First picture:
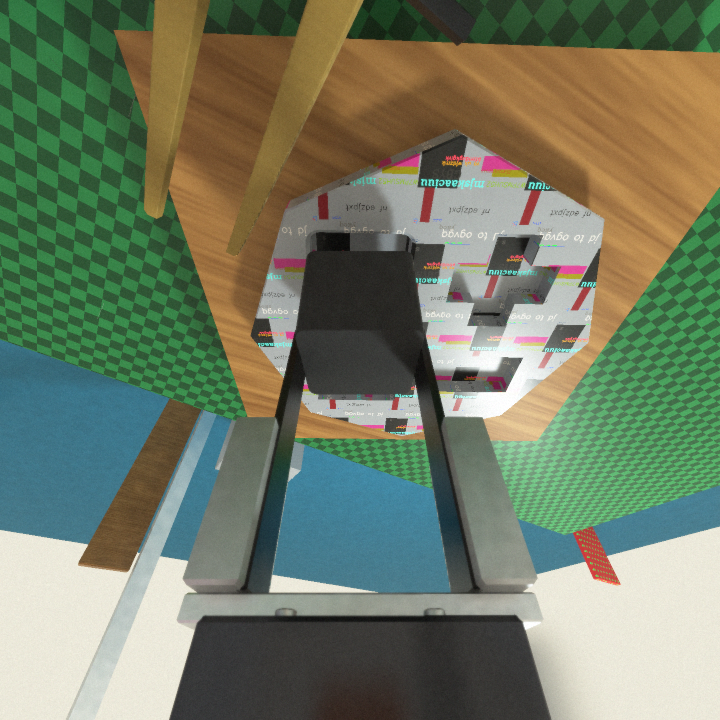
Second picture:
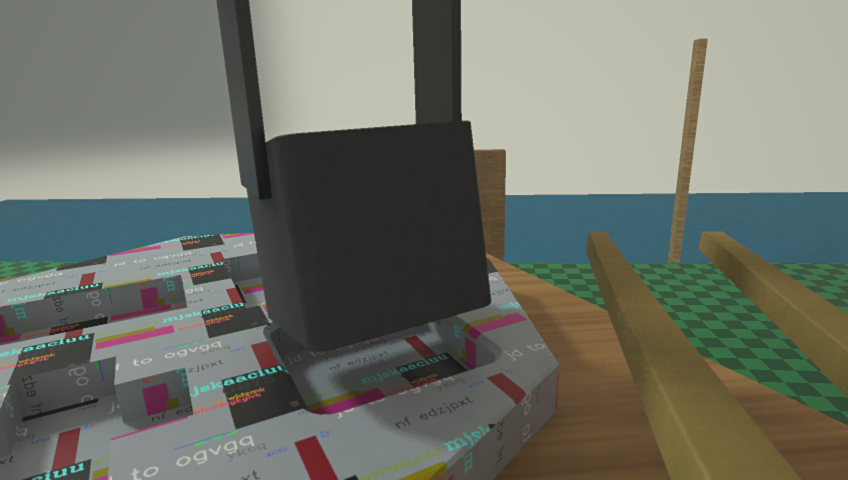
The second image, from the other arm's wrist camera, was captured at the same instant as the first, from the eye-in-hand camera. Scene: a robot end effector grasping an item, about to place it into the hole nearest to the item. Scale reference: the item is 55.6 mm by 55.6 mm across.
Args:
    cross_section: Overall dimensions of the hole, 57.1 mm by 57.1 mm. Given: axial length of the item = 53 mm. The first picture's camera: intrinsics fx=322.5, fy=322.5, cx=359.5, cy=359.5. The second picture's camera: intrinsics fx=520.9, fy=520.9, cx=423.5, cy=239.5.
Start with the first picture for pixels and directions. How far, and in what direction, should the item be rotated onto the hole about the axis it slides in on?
2 degrees clockwise

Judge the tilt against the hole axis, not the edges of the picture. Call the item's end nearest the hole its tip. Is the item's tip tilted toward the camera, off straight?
Yes.

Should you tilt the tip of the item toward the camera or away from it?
away

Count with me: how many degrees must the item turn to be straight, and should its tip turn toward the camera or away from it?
12 degrees, away from the camera.
